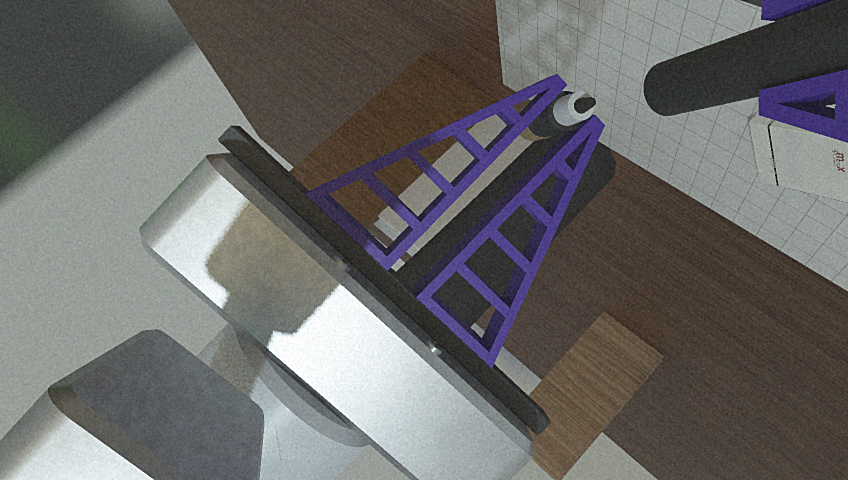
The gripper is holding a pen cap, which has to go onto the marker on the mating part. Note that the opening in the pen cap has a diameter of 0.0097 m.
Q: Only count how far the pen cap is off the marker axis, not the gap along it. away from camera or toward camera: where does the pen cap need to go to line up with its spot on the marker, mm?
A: toward camera, 7.3 mm
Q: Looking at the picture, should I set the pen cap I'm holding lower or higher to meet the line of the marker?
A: higher
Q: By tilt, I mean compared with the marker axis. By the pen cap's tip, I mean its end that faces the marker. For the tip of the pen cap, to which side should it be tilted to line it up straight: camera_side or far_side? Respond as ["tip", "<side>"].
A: ["tip", "far_side"]
